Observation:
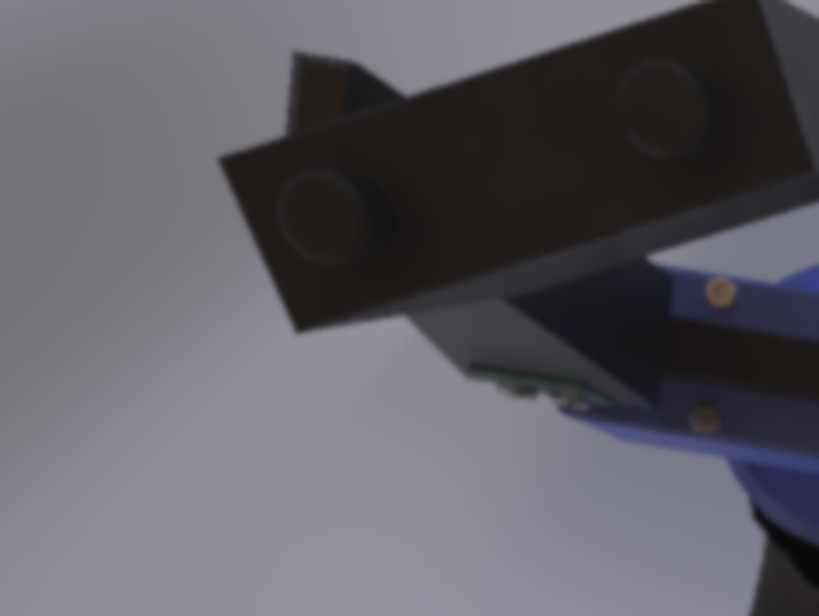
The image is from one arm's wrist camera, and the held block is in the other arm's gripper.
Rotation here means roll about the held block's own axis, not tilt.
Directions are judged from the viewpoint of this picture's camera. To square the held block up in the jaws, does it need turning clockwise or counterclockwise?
Clockwise
